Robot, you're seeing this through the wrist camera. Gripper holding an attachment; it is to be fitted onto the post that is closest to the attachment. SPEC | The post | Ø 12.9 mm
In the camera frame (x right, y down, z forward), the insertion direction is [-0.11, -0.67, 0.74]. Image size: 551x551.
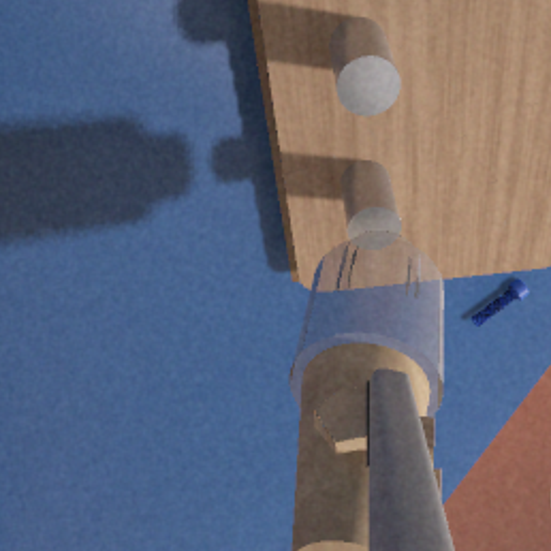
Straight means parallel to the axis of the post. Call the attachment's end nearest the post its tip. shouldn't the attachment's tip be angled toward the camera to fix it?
yes

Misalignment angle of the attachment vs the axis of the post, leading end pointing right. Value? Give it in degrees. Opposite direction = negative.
+11
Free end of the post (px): (374, 229)
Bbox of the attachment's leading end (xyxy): [342, 229, 420, 292]
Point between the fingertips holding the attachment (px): (360, 428)
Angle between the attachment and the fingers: 6°
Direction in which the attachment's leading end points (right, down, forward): [0.10, -0.62, 0.78]

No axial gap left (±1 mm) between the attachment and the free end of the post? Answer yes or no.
No
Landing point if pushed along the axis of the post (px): (374, 229)
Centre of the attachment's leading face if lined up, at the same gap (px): (381, 262)
